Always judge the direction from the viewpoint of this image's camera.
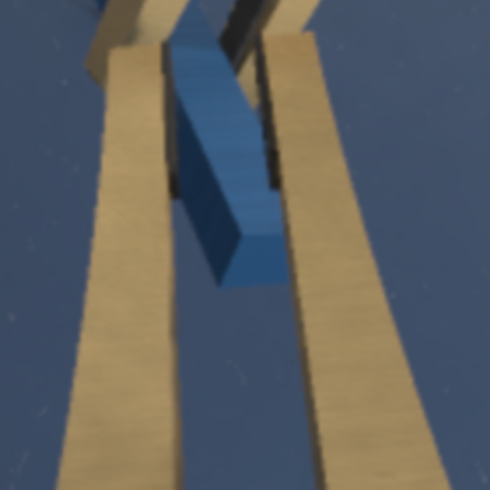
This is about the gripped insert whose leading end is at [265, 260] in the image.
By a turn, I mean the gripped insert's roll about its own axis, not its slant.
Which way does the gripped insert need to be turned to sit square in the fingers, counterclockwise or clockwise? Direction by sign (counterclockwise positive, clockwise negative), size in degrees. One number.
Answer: -17
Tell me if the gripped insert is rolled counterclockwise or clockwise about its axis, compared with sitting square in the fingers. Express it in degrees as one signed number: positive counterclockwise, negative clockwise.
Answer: 17
